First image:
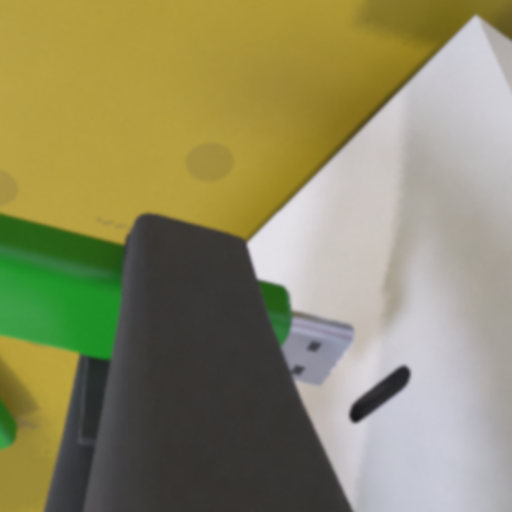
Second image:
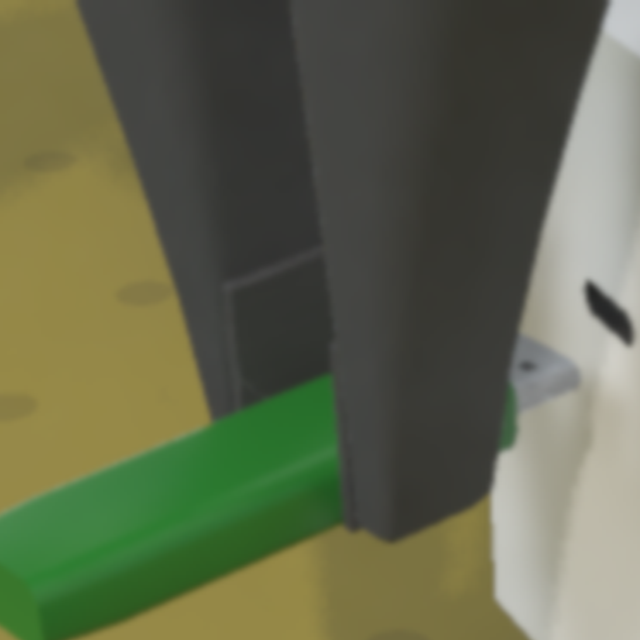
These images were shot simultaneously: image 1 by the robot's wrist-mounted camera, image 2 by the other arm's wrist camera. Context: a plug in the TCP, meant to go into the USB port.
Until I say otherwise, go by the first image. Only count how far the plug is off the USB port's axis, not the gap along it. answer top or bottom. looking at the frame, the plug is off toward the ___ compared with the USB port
top
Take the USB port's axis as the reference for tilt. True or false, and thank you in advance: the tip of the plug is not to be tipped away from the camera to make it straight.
False
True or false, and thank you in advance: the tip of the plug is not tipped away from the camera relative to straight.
True
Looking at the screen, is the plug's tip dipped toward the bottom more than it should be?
No
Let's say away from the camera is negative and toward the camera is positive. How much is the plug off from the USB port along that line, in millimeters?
-1.9 mm
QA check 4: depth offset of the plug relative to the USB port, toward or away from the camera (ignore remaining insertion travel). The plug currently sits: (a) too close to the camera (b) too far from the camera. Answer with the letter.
b
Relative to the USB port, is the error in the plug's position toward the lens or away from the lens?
Away from the lens
